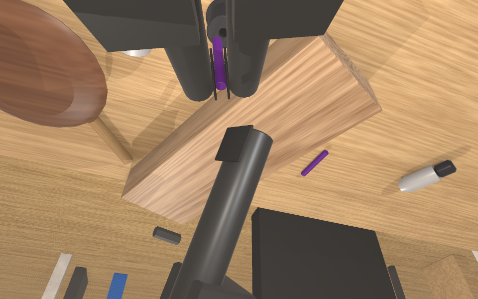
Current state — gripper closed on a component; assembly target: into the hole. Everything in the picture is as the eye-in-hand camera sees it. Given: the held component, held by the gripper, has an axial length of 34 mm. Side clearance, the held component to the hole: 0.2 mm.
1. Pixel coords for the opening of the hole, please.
(223, 32)

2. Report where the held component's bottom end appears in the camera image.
(217, 40)

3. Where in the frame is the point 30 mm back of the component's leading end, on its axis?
(220, 80)

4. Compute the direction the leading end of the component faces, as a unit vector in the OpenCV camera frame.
[-0.10, -0.80, 0.59]

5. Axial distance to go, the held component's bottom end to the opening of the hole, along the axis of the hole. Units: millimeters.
10.4 mm

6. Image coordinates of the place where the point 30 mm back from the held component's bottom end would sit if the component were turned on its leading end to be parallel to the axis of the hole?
(212, 74)

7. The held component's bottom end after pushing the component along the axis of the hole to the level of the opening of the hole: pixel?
(218, 31)

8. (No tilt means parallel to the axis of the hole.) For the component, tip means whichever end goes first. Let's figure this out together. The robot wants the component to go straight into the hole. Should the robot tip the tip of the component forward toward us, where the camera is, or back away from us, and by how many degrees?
Back away from us, 5.1 degrees.

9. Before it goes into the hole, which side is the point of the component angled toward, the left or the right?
It's angled toward the left.

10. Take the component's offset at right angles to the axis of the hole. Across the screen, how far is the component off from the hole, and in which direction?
2.7 mm to the left

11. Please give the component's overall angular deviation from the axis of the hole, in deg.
9.2°
